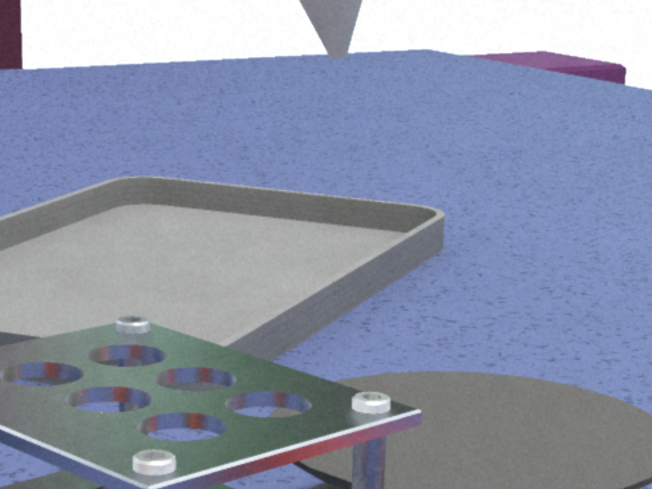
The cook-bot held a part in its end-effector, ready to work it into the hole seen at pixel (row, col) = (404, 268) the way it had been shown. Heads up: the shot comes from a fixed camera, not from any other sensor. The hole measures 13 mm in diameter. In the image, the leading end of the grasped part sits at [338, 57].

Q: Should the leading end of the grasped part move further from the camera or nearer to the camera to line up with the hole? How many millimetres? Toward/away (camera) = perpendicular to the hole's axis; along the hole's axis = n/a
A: Nearer, 17.2 mm
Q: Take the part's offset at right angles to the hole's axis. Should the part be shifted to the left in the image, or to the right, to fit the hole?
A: It should be shifted to the left.
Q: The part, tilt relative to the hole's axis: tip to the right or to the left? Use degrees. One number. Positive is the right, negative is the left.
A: +8.4
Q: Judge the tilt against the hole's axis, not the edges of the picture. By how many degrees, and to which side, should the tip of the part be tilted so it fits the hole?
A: 8.4° to the left
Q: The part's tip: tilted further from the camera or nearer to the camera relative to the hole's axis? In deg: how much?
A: Nearer, 1.5°
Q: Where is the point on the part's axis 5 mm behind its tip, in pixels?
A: [334, 23]
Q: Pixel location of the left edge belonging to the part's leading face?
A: [330, 58]
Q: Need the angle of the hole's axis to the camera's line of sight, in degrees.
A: 72.4°
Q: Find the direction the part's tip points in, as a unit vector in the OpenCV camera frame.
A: [0.11, 0.94, 0.32]
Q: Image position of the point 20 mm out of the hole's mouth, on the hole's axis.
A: [271, 274]
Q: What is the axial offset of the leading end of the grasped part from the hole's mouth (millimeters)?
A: 49.6 mm
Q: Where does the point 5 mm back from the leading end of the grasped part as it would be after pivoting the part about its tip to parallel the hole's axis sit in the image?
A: [339, 23]
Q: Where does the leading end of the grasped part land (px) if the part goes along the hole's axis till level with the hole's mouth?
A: [328, 373]
